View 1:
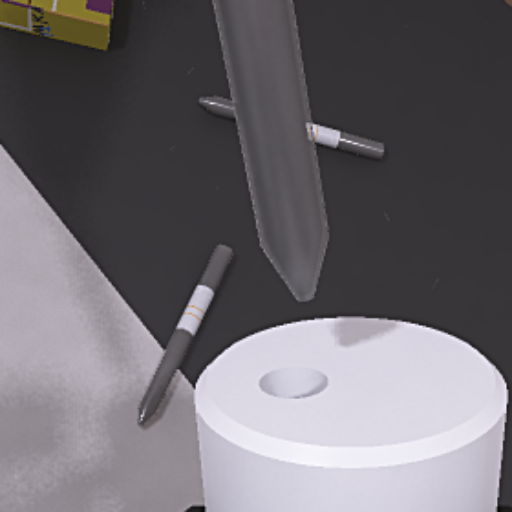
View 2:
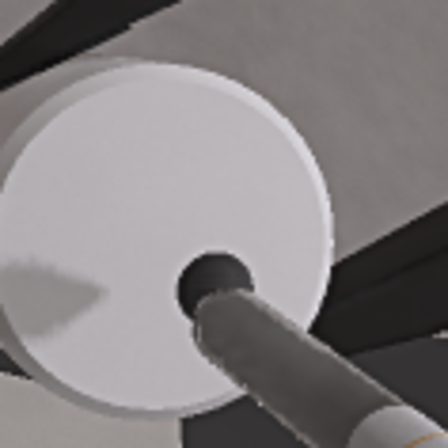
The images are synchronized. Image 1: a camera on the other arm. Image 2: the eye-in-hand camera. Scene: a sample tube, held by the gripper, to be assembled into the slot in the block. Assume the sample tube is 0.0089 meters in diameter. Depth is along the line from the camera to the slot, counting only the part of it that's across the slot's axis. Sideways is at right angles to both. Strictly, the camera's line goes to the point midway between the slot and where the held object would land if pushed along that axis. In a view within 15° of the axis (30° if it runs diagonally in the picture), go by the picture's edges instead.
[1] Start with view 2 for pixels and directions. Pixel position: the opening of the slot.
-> [215, 290]
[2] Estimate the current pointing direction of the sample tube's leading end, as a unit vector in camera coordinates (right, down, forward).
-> [-0.53, -0.26, 0.81]
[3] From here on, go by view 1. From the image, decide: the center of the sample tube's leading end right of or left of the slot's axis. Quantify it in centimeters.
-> 0.19 cm right
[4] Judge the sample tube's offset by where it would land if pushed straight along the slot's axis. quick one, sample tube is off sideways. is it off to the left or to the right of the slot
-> to the right
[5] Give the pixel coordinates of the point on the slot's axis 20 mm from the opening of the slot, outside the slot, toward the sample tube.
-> [288, 238]
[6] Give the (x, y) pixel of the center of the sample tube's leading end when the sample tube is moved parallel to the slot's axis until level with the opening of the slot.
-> [307, 370]
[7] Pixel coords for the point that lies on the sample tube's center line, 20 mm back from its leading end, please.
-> [278, 145]
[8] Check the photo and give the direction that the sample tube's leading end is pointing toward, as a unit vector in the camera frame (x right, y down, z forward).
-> [0.14, 0.86, 0.49]
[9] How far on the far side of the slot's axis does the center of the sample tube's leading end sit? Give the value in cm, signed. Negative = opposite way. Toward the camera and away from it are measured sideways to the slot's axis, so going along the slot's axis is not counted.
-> 0.36
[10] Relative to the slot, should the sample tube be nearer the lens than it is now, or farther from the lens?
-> Nearer
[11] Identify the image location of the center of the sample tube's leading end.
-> [305, 298]
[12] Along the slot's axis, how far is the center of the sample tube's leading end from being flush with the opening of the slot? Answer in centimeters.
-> 1.06 cm
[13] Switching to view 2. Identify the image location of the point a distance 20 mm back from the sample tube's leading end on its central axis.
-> [270, 357]
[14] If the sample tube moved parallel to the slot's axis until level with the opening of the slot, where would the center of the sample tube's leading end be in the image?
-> [182, 294]
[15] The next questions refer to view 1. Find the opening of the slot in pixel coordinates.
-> [293, 382]
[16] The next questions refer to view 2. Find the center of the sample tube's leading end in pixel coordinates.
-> [206, 307]
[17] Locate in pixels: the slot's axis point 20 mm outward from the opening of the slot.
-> [265, 316]
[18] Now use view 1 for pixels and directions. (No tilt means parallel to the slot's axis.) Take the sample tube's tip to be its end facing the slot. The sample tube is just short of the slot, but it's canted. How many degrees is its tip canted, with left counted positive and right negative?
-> -7.9°
